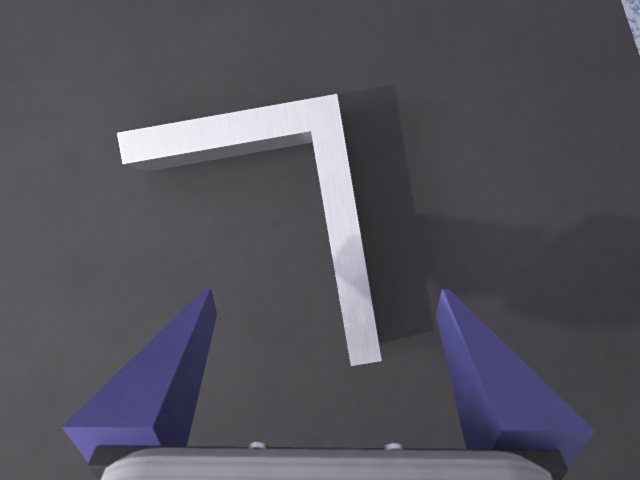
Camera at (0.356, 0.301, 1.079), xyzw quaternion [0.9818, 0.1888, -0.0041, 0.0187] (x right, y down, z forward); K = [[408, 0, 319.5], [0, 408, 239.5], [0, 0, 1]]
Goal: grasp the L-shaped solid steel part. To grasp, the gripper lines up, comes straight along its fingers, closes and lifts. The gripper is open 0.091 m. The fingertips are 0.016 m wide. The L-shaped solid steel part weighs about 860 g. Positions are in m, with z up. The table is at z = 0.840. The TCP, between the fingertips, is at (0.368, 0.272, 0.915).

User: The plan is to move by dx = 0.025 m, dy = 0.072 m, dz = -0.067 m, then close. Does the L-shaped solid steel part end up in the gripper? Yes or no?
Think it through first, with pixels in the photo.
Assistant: Open fingertips: (333, 178) and (496, 178)
Their height above the table: 0.008 m
Way in: a finger hits the L-shaped solid steel part at (334, 220).
Answer: No

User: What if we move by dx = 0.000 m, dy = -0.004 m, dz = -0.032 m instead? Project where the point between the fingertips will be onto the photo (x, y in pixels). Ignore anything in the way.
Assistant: (323, 296)

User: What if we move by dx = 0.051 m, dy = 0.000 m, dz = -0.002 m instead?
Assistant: (442, 346)
